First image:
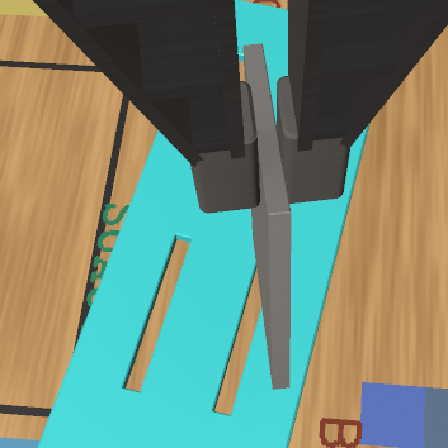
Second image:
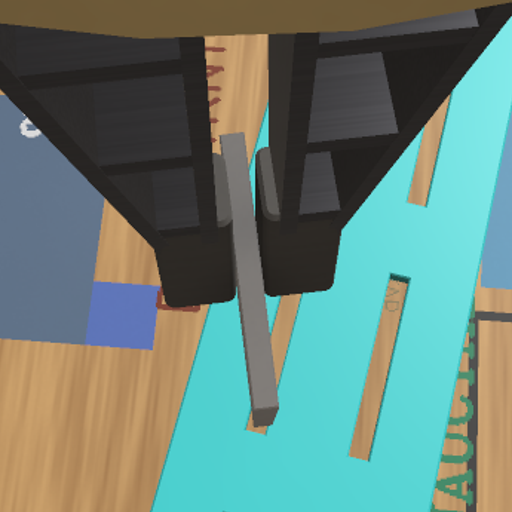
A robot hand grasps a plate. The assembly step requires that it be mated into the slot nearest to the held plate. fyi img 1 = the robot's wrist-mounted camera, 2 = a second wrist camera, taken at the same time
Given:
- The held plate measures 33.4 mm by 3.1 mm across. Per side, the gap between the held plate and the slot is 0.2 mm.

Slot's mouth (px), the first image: (245, 330)
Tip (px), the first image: (270, 308)
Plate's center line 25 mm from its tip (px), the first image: (268, 228)
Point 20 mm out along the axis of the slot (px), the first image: (241, 291)
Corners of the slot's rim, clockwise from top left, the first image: (259, 253), (275, 257), (230, 414), (212, 410)
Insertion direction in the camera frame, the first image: [0.02, 0.46, 0.89]
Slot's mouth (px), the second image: (279, 340)
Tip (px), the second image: (250, 326)
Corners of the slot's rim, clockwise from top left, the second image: (292, 250), (311, 255), (264, 434), (245, 429)
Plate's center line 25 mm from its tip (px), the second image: (249, 302)
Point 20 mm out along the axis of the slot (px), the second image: (281, 302)
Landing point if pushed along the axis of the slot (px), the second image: (250, 343)
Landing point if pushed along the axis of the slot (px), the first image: (270, 327)
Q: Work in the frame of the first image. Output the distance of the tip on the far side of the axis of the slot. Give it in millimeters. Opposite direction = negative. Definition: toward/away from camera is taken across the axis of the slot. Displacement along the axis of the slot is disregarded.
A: 0.3
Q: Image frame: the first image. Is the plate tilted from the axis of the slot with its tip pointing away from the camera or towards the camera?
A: Towards
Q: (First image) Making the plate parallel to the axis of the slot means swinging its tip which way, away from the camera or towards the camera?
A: Away
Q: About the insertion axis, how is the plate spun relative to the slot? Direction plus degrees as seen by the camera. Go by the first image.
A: CCW 22°
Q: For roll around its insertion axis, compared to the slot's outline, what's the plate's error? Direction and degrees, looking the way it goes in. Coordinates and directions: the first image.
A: Counterclockwise 22°
